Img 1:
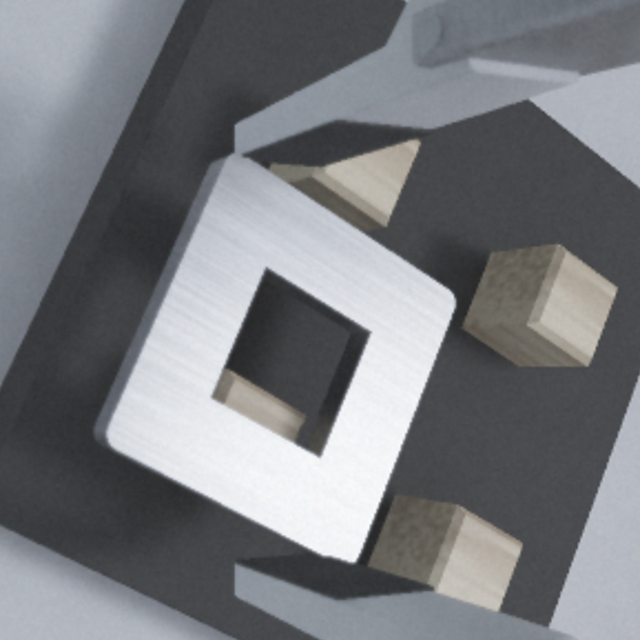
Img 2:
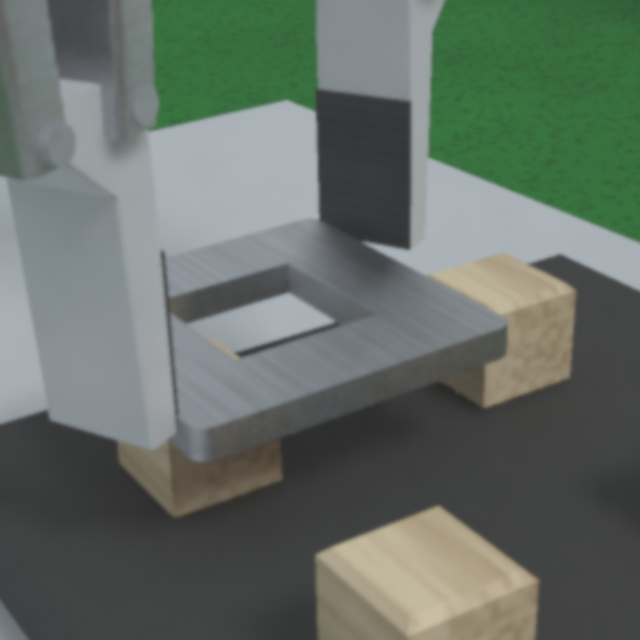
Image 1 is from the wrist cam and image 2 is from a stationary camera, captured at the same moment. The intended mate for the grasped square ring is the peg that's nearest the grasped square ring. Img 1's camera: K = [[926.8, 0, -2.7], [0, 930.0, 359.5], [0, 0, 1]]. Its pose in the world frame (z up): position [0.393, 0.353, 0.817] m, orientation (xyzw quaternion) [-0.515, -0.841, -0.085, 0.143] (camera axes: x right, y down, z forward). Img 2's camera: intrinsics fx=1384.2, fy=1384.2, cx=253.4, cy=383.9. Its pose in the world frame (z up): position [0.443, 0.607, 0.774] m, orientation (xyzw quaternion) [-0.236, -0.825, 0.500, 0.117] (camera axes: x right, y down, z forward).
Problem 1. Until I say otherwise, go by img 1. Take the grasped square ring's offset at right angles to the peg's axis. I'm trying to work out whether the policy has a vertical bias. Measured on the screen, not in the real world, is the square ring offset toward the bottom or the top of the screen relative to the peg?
Top
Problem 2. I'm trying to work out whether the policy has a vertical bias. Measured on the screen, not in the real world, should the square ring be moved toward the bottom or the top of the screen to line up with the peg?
Bottom
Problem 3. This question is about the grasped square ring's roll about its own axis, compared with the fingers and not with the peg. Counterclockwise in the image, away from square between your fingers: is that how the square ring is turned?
No
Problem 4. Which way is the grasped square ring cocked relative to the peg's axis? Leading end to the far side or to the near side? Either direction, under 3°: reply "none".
none
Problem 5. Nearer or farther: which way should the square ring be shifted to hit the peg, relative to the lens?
Nearer
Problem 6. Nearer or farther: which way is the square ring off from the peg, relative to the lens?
Farther
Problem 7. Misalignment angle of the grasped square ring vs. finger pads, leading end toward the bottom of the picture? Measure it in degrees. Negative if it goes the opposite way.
0
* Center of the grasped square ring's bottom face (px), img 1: (274, 363)
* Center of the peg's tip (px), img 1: (252, 440)
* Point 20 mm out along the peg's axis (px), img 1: (328, 450)
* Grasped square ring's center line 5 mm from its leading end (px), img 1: (292, 363)
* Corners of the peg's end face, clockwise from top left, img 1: (234, 379), (303, 419), (269, 501), (198, 462)
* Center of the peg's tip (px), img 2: (192, 371)
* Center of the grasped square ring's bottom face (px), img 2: (265, 339)
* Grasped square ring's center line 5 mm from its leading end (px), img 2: (263, 310)
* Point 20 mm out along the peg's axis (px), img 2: (183, 246)
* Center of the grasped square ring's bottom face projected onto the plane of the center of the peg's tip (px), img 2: (265, 341)
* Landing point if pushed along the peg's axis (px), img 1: (273, 363)
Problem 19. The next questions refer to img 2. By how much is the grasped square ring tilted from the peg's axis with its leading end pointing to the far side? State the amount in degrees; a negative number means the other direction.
0
